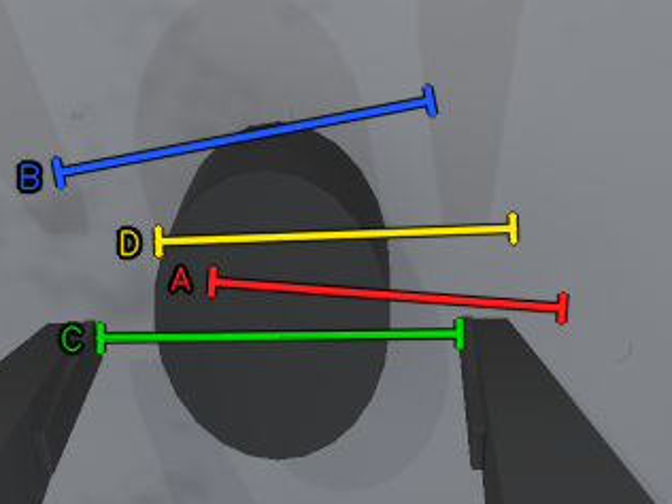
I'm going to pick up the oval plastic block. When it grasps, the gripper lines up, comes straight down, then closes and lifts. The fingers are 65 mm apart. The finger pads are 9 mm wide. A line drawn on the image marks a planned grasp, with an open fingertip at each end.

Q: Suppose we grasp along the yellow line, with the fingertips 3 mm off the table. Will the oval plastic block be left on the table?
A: No.
